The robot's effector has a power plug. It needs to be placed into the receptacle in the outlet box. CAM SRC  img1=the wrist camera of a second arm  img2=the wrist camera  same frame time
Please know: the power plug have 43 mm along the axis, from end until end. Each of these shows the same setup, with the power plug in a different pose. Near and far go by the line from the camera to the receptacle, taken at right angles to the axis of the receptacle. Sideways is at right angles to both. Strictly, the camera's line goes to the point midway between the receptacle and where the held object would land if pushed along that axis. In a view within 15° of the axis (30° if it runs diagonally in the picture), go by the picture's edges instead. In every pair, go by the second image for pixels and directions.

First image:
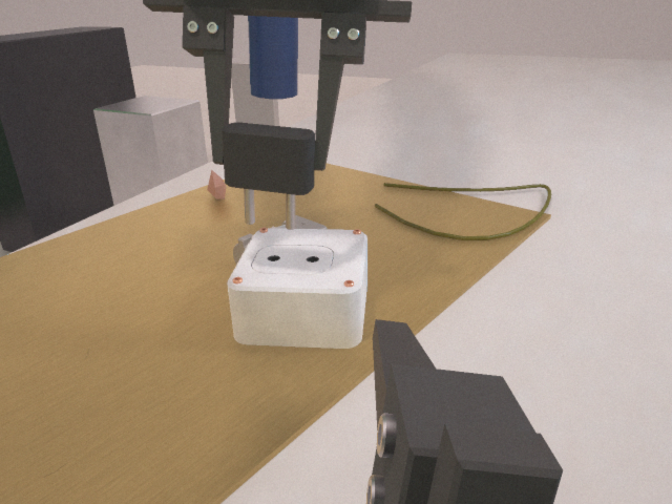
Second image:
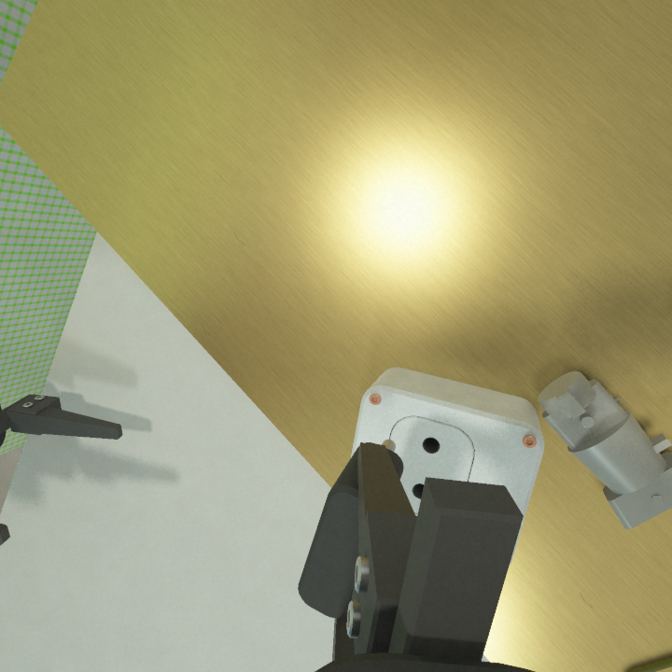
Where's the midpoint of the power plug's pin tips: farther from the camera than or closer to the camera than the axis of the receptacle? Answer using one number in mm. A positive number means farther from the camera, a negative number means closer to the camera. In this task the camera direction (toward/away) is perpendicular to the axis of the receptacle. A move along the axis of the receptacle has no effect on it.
-5

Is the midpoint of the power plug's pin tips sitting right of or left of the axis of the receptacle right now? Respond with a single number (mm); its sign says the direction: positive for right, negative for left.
-14

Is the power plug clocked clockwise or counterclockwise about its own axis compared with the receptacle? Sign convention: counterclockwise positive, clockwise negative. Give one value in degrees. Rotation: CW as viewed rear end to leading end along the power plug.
-8.0

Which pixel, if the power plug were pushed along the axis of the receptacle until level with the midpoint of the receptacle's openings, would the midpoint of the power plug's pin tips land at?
(394, 441)

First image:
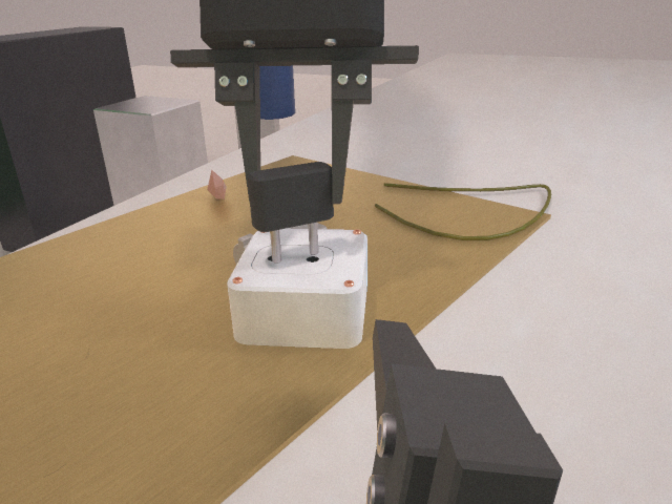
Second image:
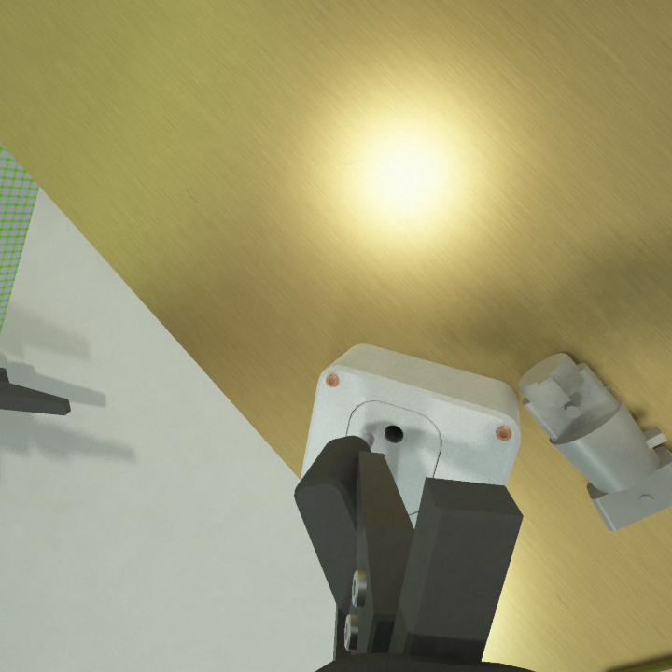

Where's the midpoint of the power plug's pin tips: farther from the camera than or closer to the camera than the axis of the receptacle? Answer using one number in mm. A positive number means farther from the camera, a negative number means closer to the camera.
2

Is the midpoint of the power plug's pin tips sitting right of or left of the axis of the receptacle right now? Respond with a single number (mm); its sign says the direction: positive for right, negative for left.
-2

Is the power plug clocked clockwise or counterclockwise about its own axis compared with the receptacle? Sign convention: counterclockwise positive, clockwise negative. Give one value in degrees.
31.8

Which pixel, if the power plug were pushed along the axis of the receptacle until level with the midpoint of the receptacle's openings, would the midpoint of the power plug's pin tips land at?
(379, 461)

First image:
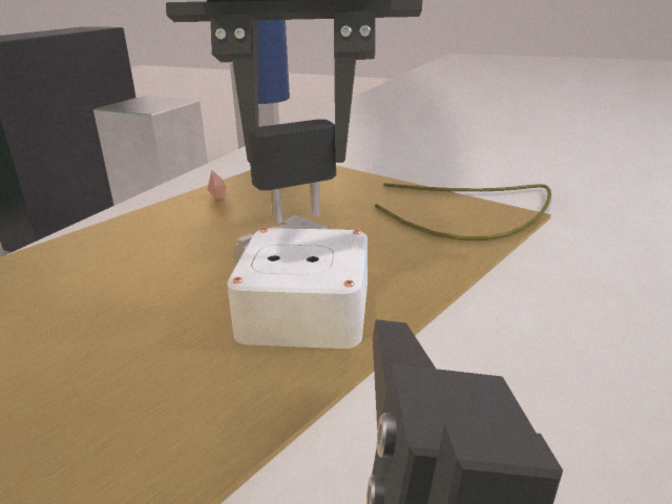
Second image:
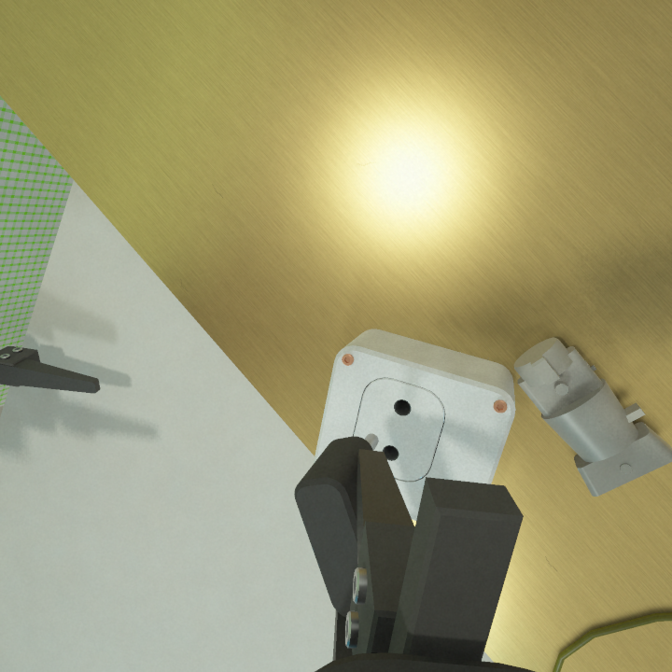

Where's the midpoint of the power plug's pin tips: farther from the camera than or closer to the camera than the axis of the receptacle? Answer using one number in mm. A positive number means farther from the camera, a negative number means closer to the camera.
3

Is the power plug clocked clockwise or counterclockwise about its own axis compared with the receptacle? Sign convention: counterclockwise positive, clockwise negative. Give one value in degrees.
30.5

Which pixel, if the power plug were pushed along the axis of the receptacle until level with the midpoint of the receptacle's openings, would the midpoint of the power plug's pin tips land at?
(394, 438)

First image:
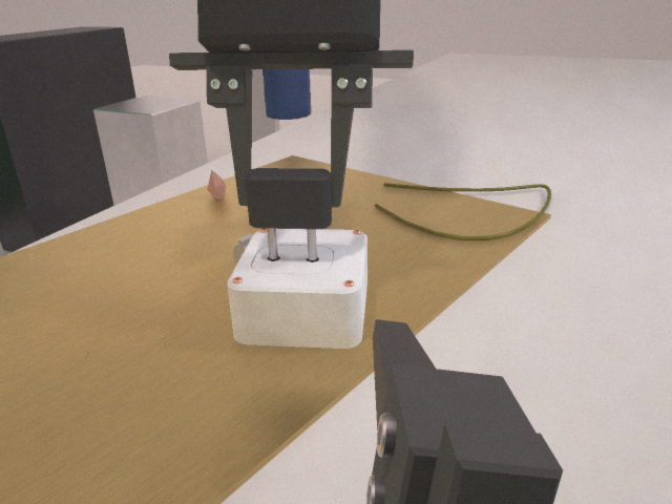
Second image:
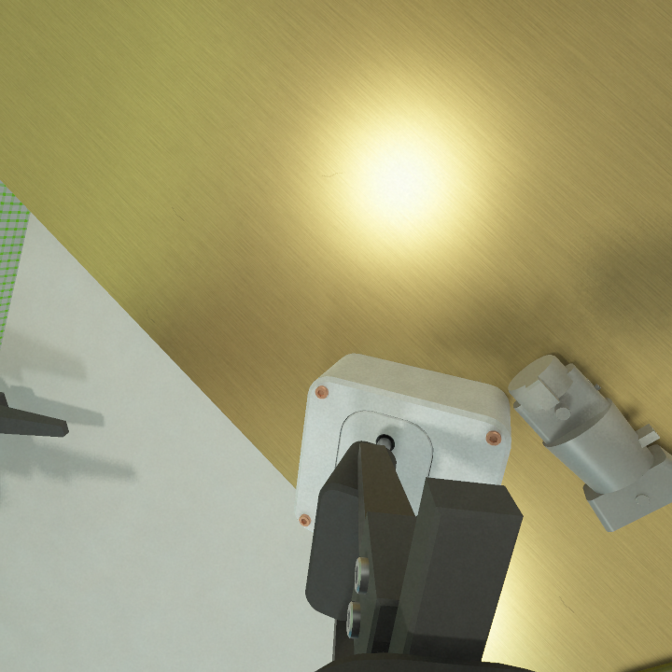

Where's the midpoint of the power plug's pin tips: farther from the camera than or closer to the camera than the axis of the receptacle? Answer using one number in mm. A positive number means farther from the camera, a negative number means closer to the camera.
0

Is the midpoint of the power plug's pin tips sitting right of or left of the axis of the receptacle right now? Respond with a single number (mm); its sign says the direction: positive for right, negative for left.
0

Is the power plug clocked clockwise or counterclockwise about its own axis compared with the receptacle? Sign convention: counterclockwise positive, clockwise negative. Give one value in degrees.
0.0

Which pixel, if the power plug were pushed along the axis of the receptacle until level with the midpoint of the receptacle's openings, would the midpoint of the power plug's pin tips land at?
(380, 468)
